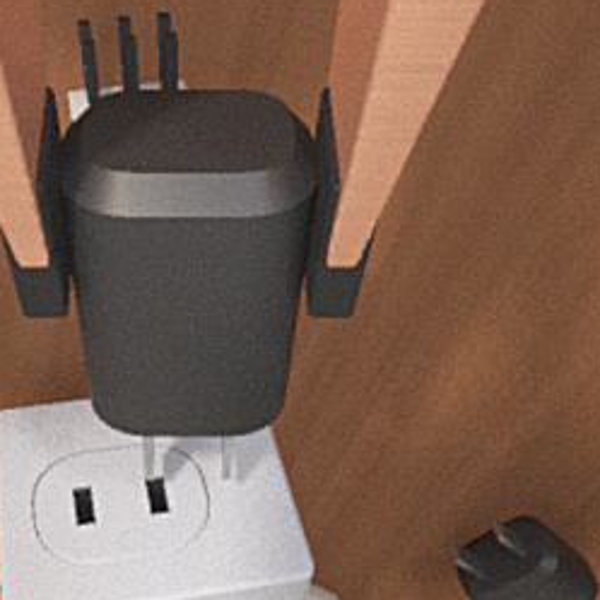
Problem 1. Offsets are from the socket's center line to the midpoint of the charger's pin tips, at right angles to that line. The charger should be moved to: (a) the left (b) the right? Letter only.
a

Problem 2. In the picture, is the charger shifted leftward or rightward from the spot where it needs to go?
It's shifted rightward.

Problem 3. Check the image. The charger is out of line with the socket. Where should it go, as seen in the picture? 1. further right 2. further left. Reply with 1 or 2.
2

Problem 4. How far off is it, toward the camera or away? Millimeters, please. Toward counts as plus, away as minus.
-2 mm

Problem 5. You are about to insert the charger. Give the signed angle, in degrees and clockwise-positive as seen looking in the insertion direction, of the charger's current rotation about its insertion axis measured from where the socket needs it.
+10°

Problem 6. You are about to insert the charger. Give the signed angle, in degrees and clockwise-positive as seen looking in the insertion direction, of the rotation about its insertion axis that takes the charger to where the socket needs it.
-10°
